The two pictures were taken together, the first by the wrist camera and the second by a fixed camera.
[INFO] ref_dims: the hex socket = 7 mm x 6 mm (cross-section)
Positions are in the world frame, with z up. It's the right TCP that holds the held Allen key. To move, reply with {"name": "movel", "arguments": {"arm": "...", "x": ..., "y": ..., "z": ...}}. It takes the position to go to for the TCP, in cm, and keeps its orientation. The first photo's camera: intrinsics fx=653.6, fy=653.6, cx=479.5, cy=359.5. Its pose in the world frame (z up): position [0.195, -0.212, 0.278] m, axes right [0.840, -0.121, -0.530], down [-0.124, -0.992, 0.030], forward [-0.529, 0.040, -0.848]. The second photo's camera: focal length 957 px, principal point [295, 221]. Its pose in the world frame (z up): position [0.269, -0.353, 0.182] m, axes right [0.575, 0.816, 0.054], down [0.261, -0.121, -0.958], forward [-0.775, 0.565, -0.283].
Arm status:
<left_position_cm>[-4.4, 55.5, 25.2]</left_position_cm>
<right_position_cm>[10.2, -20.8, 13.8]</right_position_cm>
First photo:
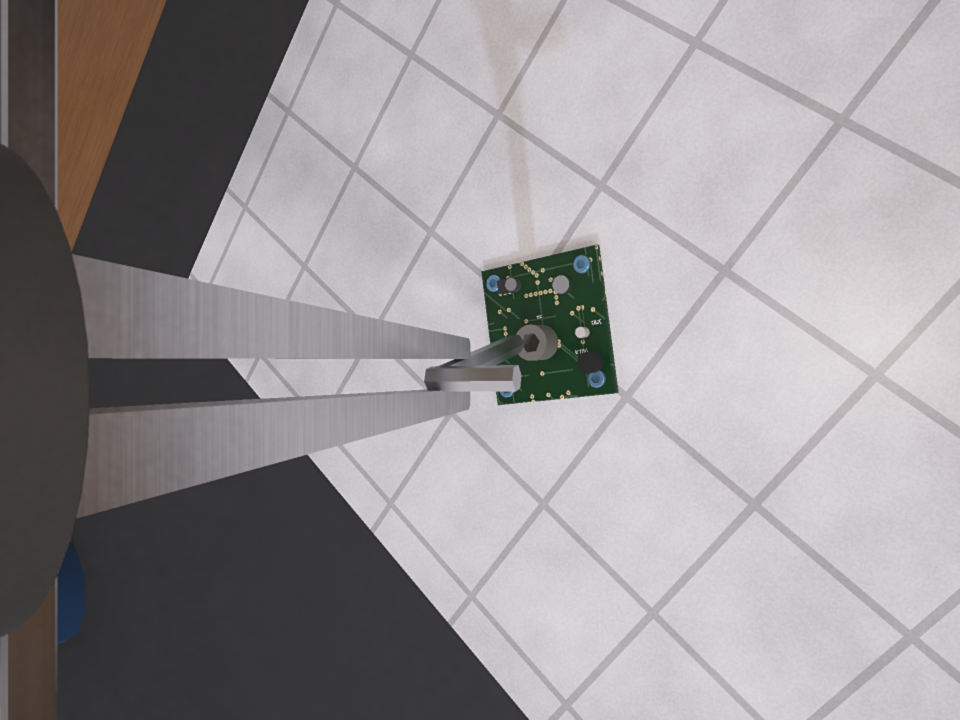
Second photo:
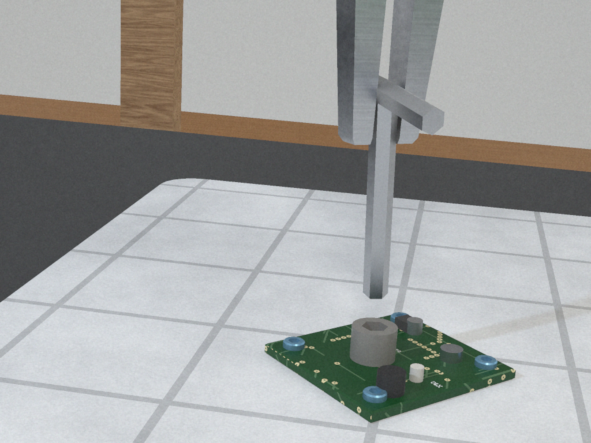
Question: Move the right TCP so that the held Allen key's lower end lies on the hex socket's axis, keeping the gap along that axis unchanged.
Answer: {"name": "movel", "arguments": {"arm": "right", "x": 10.3, "y": -20.8, "z": 13.8}}
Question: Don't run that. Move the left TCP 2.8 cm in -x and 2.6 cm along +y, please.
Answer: {"name": "movel", "arguments": {"arm": "left", "x": -7.2, "y": 58.1, "z": 25.2}}
